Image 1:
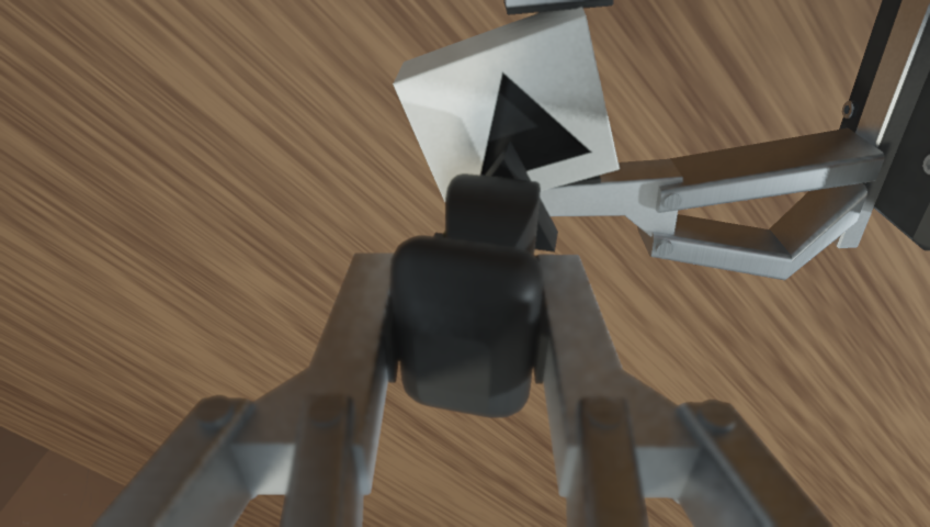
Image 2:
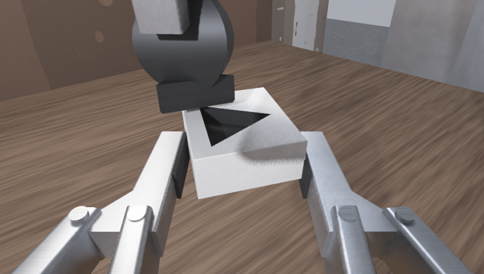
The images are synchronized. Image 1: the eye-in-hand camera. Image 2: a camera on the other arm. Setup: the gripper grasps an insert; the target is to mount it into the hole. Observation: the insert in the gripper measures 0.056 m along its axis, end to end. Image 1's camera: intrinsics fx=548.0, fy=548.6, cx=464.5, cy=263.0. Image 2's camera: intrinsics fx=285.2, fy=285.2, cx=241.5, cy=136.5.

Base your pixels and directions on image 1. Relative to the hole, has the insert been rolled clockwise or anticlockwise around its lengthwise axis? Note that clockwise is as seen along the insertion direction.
Clockwise
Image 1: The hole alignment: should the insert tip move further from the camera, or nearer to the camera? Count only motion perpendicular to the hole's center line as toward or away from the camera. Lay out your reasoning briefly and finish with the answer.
Image 1: tip at (507, 196), hole at (523, 139)
Image 2: tip at (193, 102), hole at (227, 120)
Let g be the gap along the axis, d the offset away from image 1's camera, and s the offset to the right in image 1
s ≈ -4.3 mm
In image 1 it looks 13.0 mm out along the axis: 0.42 g + 0.91 d + 0.04 s = 13.0
In image 2 it looks 7.0 mm out along the axis: 0.86 g + 0.03 d - 0.5 s = 7.0
Solving: g = 5.2 mm, d = 12.1 mm
Final answer: Nearer
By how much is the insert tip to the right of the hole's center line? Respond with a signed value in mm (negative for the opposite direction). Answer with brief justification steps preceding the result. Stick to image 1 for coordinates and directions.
Tip at (507, 196), hole at (523, 139)
Gap along the axis ≈ 5.2 mm
Pushed straight in, it lands at (507, 185)
Its miss has a component of 17.9 px to the left
Scale that way ≈ 4.16 px/mm
Offset = 17.9 / 4.16 = 4.3 mm
Final answer: -4.3
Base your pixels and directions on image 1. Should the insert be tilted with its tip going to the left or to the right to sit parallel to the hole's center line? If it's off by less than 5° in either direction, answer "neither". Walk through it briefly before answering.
Tip at (507, 196)
50 mm back along its center line: (460, 348)
If it were straight, that would be at (508, 346)
The difference has a component of 48.4 px to the left
At about 5.85 px/mm, that's 48.4 / 5.85 = 8.3 mm
Its tail end leans asin(8.3 / 50) = 10° that way, so its tip points to the right
Final answer: Left
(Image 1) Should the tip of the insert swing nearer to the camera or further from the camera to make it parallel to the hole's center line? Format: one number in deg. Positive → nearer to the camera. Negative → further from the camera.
-1
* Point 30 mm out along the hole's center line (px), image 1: (528, 205)
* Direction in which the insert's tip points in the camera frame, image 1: [0.22, -0.61, 0.76]
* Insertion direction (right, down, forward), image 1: [0.06, -0.60, 0.79]
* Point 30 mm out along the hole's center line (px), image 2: (223, 33)
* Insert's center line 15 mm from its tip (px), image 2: (189, 59)
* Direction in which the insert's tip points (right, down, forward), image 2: [0.03, 0.91, 0.41]
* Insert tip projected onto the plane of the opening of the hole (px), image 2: (195, 115)
